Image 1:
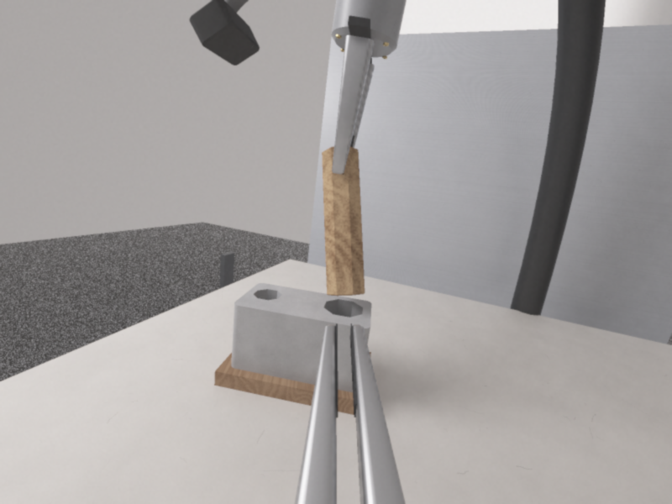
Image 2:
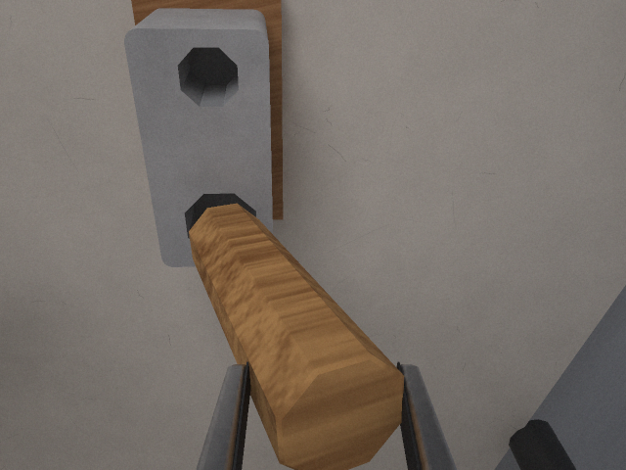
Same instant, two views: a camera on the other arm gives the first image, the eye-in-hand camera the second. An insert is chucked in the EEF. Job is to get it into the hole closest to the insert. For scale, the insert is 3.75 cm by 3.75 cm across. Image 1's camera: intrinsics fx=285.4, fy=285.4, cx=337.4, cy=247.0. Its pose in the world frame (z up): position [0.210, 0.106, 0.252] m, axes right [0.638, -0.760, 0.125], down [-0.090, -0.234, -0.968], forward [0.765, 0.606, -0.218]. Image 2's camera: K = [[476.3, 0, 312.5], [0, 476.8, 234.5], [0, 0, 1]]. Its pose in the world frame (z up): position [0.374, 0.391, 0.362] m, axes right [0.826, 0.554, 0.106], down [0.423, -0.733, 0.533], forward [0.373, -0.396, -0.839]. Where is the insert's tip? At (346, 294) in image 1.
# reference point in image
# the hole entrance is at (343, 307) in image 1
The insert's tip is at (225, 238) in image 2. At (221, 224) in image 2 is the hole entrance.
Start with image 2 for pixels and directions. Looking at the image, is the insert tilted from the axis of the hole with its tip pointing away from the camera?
Yes
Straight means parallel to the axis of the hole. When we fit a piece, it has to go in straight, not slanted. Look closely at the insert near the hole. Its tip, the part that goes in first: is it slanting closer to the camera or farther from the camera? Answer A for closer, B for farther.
B
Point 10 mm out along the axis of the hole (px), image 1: (345, 298)
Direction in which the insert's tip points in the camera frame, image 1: [0.04, 1.00, -0.08]
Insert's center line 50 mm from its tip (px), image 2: (250, 276)
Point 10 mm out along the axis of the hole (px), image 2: (220, 234)
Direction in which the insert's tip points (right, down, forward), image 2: [-0.38, -0.33, 0.87]
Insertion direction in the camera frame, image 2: [-0.11, -0.53, 0.84]
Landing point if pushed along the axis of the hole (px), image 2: (227, 225)
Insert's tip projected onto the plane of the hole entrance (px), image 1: (344, 306)
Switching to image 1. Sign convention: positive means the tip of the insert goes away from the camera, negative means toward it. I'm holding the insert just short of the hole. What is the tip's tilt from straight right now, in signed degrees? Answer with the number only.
-16.8
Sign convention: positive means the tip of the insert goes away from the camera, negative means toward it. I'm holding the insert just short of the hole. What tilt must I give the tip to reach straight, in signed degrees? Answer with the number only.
16.8
